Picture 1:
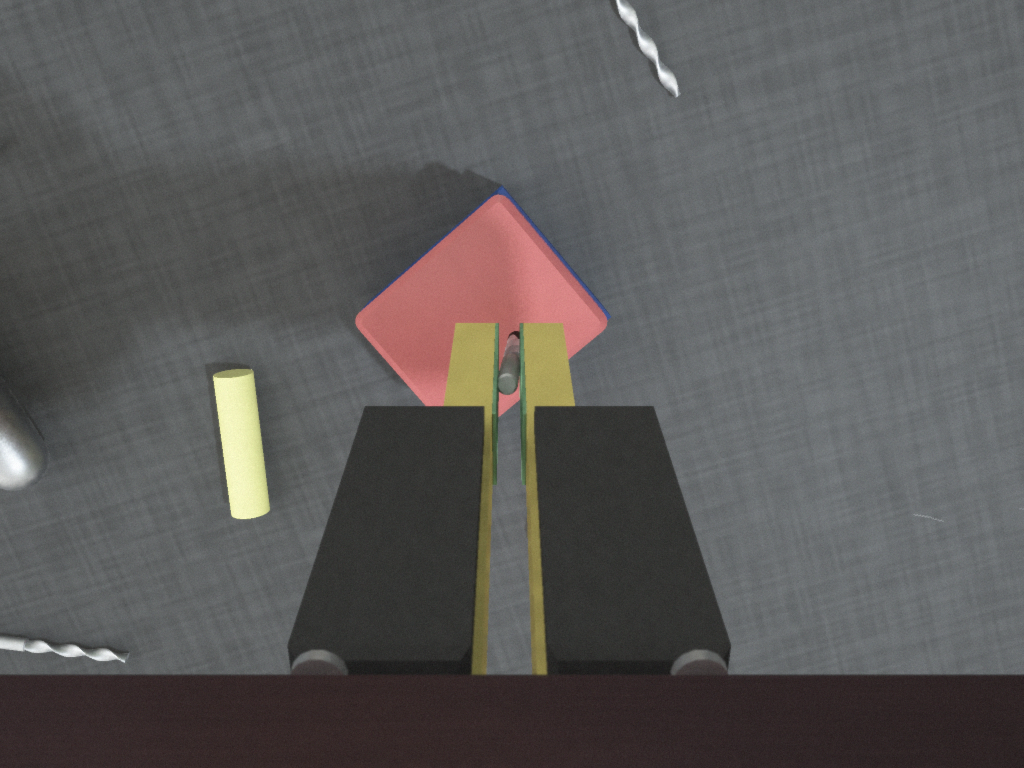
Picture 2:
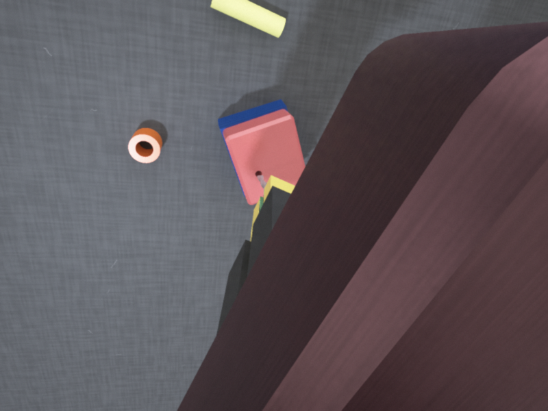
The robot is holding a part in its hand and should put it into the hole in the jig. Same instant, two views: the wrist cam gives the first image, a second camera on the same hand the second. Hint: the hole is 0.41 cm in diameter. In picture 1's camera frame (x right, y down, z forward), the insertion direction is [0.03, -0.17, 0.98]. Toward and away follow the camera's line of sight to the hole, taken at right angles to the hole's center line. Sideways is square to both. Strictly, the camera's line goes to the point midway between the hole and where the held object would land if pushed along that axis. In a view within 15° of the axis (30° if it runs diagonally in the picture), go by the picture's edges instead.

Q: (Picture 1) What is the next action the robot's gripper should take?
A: It's lined up and straight, so guide it straight in.
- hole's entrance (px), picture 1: (516, 339)
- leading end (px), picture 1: (515, 342)
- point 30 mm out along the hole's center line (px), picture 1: (512, 360)
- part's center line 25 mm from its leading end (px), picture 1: (512, 359)
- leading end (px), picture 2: (260, 176)
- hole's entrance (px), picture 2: (258, 173)
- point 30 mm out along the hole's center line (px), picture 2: (270, 196)
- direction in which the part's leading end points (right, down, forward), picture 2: [-0.24, -0.47, 0.85]
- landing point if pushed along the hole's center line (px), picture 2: (258, 173)
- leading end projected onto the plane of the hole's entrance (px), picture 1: (515, 339)
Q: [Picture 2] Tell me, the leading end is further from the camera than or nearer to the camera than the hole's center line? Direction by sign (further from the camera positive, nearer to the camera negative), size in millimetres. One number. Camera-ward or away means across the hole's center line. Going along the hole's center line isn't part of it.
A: -0.1
